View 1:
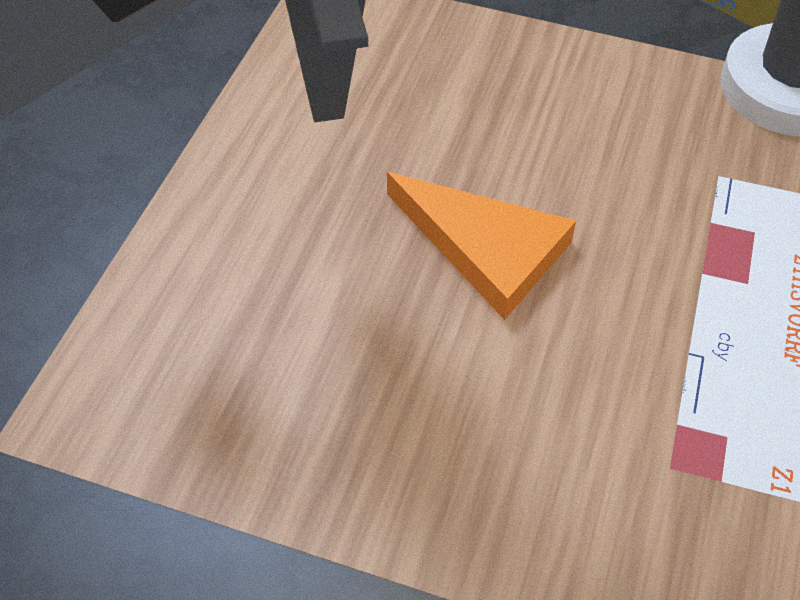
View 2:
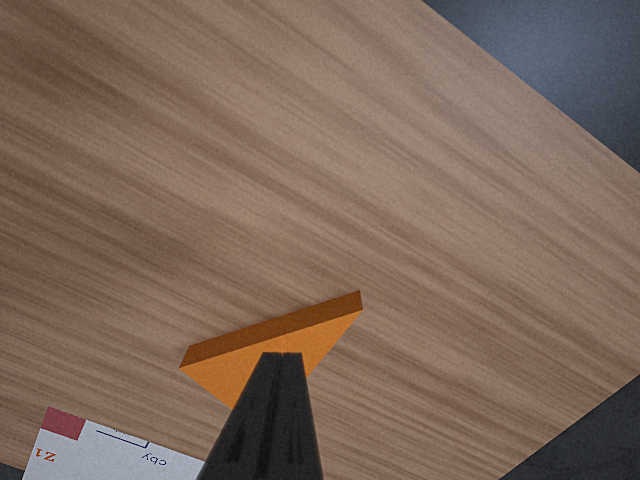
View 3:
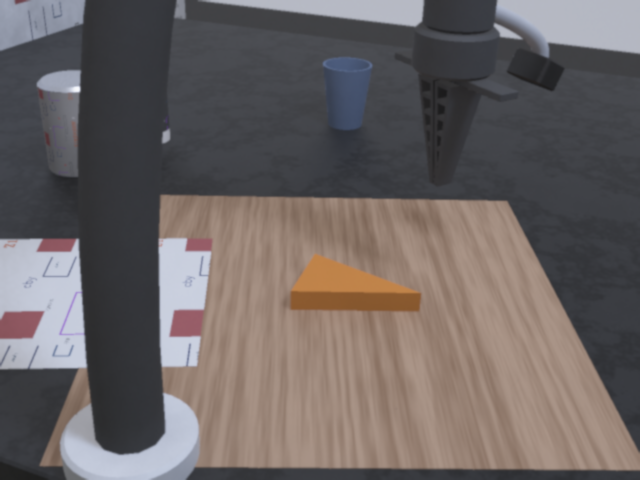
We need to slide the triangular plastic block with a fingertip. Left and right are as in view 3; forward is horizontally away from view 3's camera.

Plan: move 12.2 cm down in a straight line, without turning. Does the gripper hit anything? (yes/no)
yes
